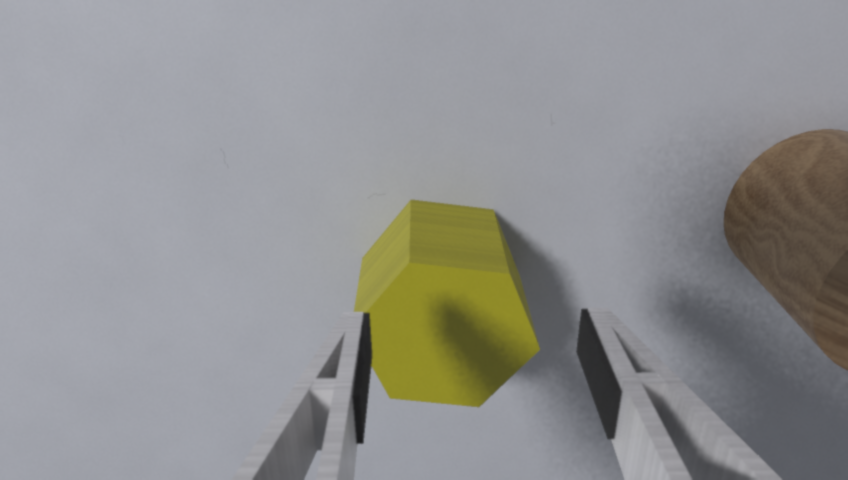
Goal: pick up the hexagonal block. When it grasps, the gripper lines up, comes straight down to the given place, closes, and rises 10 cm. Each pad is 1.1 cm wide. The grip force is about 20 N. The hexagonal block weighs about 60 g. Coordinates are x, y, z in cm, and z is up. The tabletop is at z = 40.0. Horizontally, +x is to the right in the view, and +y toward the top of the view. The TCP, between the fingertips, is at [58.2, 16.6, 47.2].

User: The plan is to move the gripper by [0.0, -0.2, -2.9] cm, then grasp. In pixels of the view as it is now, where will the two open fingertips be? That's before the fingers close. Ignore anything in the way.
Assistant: [381, 270] and [552, 267]

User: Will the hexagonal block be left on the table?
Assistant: Yes
